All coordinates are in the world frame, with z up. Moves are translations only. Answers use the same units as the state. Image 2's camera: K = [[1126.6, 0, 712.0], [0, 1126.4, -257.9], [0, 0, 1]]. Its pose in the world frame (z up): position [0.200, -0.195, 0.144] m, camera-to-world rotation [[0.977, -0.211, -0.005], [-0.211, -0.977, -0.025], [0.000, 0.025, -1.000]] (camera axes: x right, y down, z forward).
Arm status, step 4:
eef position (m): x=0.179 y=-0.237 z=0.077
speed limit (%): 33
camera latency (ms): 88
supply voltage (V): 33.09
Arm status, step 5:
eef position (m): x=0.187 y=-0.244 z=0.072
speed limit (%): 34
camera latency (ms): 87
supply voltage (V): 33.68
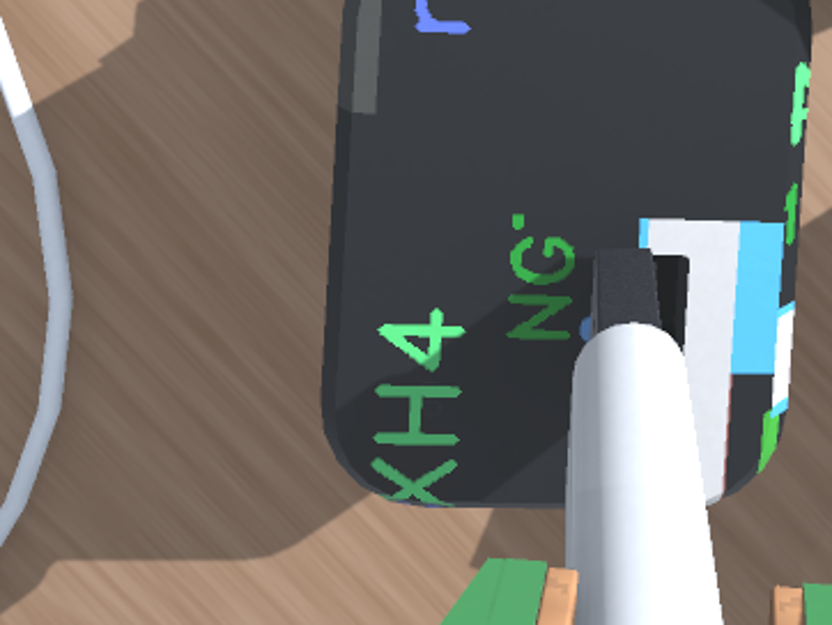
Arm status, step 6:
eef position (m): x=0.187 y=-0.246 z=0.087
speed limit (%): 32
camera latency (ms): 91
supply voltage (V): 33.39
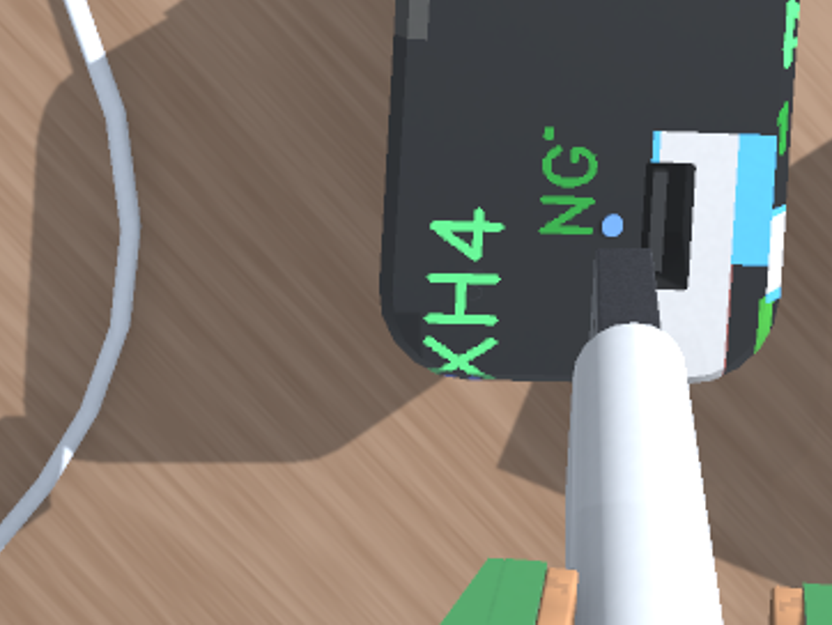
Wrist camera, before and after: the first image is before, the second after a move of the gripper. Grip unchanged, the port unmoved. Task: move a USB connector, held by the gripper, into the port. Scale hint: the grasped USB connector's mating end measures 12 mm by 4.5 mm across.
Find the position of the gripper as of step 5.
x=0.187 y=-0.244 z=0.072
